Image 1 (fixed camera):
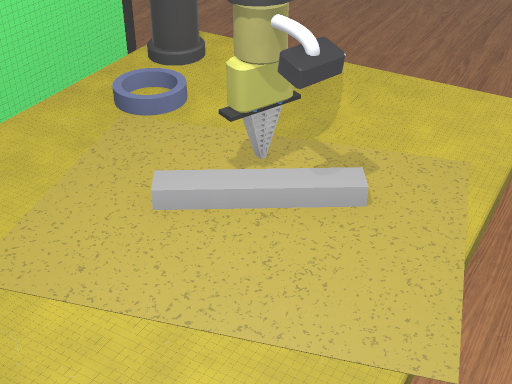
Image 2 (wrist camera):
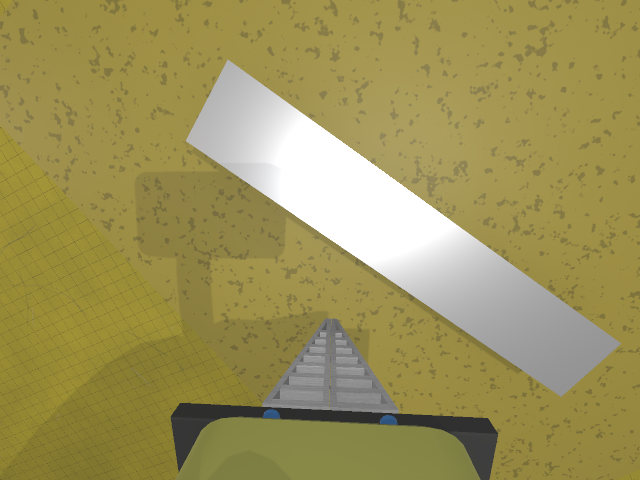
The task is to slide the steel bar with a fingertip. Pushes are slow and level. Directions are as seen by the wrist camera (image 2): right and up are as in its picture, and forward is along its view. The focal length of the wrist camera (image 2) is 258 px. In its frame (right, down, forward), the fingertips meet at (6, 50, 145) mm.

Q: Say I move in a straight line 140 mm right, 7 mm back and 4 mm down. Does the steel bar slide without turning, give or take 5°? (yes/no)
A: no

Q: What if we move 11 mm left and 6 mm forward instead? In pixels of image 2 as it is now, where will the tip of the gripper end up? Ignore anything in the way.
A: (311, 325)

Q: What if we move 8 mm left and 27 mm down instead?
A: (316, 376)

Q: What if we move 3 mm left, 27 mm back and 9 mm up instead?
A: (327, 329)
